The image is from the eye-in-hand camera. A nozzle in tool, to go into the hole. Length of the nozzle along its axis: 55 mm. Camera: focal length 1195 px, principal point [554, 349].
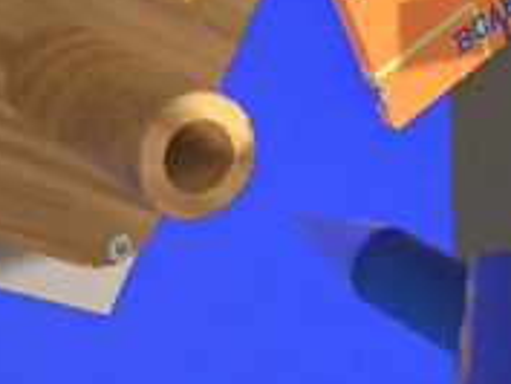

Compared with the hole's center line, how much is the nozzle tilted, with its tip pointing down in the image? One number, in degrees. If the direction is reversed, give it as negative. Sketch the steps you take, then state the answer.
Tip at [299, 217]
20 mm back along its center line: [399, 274]
If it were straight, that would be at [398, 274]
The difference has a component of 0.8 px up in the image
At about 8.41 px/mm, that's 0.8 / 8.41 = 0.1 mm
Its back end leans asin(0.1 / 20) = 0° that way
Answer: 0
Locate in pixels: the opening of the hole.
[199, 157]
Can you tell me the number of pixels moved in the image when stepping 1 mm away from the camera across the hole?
6.1
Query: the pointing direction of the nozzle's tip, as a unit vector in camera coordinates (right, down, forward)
[-0.72, -0.40, 0.57]
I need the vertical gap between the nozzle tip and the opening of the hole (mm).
23.8 mm
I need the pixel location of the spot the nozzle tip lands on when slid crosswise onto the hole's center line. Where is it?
[299, 215]
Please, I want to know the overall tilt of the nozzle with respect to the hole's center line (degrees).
0°
